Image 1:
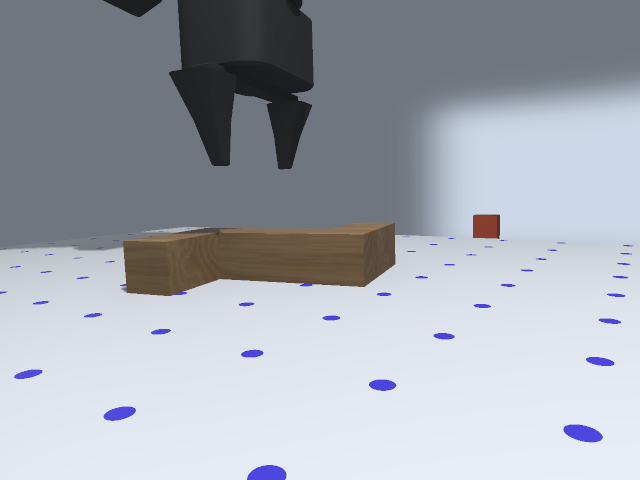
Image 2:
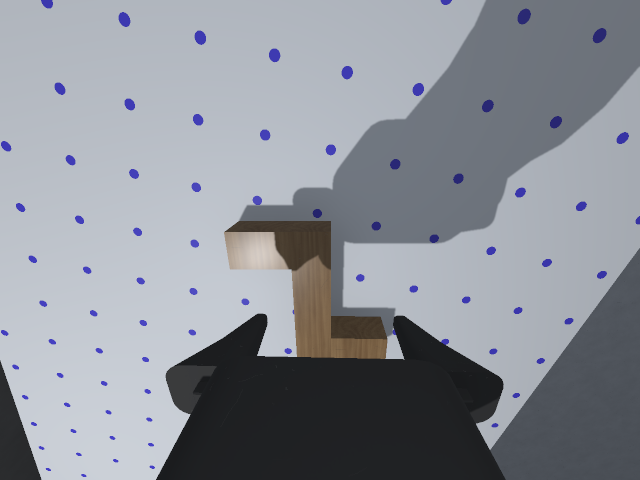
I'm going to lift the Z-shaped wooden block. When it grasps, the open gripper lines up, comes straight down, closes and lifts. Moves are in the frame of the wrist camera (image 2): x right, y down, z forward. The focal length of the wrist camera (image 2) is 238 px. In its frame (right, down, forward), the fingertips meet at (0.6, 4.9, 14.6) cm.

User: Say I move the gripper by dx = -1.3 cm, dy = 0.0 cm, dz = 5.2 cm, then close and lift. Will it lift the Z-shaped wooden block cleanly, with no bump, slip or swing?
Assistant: Yes

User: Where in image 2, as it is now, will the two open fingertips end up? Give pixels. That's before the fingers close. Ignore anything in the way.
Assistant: (265, 299) and (358, 300)
